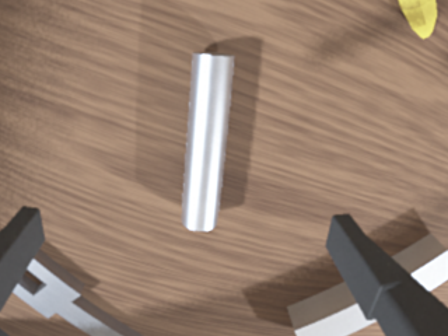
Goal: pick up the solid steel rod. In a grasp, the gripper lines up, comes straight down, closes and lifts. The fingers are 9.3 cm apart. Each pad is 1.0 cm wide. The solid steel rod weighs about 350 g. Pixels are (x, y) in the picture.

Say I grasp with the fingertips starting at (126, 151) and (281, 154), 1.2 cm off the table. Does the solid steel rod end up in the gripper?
Yes.
